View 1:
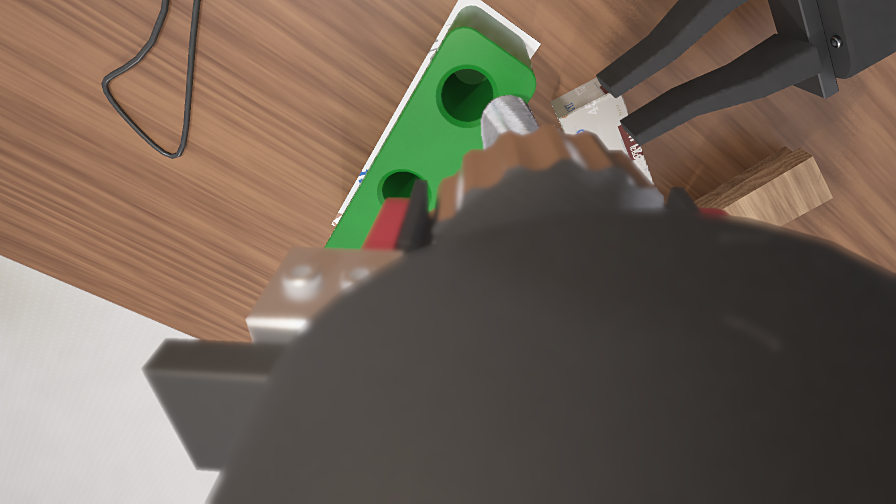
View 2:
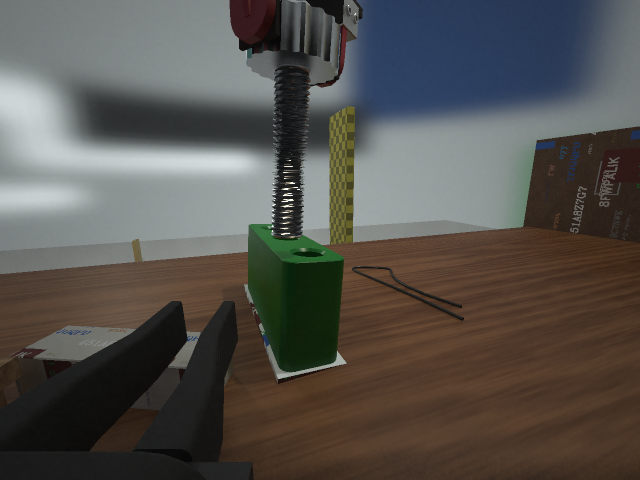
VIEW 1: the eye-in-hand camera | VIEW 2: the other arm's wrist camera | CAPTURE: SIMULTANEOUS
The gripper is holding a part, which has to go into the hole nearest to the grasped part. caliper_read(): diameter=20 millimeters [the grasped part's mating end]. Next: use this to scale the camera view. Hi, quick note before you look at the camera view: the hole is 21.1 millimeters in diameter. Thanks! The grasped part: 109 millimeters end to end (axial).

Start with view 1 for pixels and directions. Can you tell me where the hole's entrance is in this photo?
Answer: (466, 97)
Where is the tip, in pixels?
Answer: (506, 120)
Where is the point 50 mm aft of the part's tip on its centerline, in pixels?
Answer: (519, 167)
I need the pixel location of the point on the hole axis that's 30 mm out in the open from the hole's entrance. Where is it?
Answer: (462, 121)
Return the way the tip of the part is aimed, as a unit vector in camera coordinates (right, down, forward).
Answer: [0.03, -0.51, 0.86]
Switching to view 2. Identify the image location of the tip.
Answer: (286, 235)
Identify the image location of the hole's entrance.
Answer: (308, 252)
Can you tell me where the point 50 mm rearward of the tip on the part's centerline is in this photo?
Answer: (290, 149)
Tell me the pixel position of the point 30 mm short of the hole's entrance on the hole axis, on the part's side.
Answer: (310, 206)
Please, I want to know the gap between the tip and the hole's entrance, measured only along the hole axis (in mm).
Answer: 12.3 mm
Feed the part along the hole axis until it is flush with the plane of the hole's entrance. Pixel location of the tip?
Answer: (286, 254)
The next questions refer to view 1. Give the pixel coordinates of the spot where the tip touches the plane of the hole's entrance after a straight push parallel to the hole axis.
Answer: (505, 110)
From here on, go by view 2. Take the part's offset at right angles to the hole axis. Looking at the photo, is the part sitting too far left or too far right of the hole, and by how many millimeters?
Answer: Too far left, 13.8 mm
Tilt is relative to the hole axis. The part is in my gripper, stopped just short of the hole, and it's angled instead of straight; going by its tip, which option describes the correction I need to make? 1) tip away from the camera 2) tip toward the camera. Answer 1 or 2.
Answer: 2
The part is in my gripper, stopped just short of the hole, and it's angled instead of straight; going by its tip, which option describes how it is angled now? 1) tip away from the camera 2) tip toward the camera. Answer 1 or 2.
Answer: 1
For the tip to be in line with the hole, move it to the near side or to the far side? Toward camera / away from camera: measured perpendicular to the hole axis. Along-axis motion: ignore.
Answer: Far side
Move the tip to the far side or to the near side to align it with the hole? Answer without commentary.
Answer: Far side
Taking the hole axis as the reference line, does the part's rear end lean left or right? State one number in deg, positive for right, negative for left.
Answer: 0
